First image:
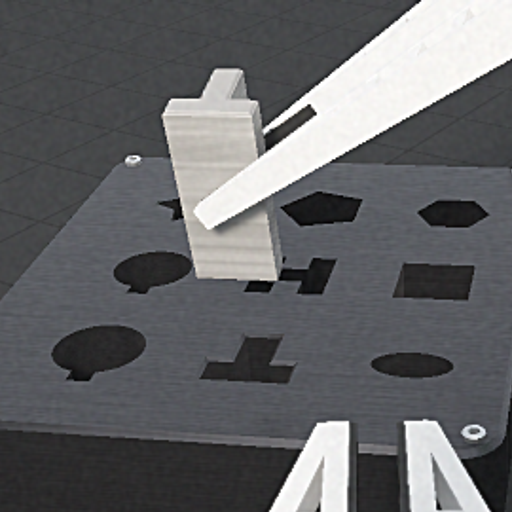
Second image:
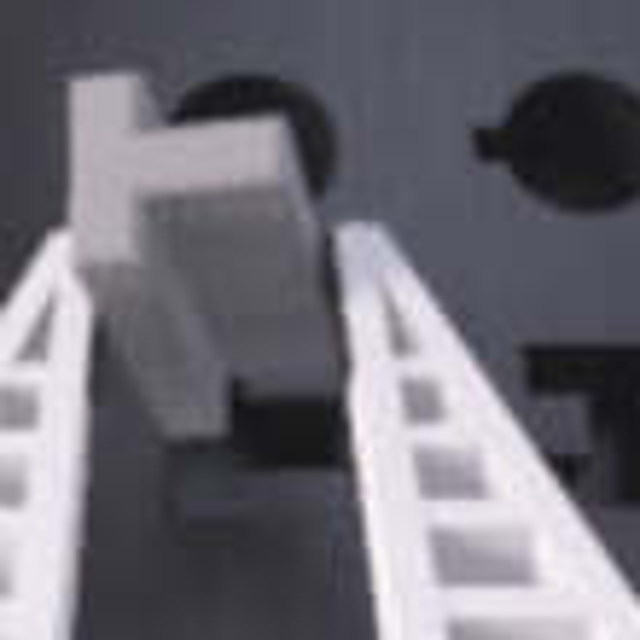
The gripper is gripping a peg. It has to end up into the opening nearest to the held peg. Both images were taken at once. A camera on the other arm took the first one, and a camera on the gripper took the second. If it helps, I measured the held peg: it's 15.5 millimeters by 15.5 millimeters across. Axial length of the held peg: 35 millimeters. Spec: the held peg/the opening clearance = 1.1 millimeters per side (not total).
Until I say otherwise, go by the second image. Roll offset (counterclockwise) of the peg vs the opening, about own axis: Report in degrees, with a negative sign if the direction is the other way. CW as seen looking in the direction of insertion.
0

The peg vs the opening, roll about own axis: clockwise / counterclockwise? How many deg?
0°

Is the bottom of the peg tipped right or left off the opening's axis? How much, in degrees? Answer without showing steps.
right, 10°

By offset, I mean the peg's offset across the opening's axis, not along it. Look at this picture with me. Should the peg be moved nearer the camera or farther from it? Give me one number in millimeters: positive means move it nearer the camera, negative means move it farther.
-1 mm

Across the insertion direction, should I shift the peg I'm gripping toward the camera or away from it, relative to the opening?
I should shift it away from the camera.
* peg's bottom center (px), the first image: (246, 257)
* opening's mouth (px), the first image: (252, 356)
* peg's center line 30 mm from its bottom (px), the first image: (221, 115)
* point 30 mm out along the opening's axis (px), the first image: (237, 218)
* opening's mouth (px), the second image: (258, 431)
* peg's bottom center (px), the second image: (256, 351)
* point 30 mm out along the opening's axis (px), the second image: (262, 301)
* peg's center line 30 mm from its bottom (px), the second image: (189, 188)
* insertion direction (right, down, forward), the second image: [0.00, 0.43, 0.90]
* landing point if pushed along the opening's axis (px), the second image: (254, 442)
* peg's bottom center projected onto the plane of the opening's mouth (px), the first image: (257, 357)
